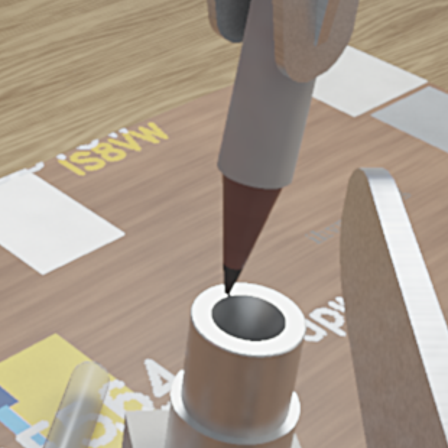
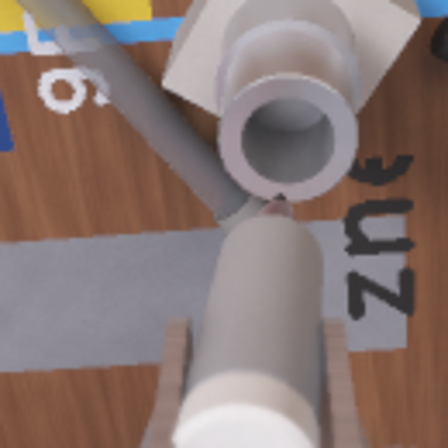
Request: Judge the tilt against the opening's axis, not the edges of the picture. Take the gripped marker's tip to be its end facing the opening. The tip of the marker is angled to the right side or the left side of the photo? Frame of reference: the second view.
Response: It is angled to the right side.
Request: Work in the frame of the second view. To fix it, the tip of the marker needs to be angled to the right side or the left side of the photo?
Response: It needs to be angled to the left side.
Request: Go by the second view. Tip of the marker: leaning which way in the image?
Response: Right
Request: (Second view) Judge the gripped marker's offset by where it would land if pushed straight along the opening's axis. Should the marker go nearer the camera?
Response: Yes
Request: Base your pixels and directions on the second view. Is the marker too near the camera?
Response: No
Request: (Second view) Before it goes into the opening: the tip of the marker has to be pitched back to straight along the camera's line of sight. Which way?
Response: Toward the lens
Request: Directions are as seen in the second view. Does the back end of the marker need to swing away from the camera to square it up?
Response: Yes
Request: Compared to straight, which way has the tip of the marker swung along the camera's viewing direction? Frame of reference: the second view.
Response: Away from the camera
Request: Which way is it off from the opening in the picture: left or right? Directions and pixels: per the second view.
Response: Left
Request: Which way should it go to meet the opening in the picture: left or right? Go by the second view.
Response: Right
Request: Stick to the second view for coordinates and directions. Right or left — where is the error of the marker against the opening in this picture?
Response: Left
